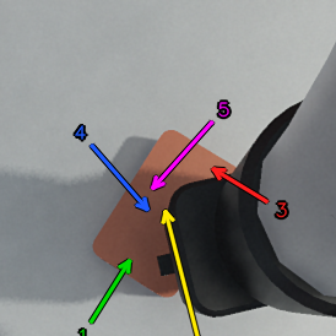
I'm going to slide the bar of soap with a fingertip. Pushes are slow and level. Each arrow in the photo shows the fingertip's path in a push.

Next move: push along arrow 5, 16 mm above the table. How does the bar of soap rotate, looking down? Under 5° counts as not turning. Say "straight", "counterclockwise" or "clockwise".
counterclockwise
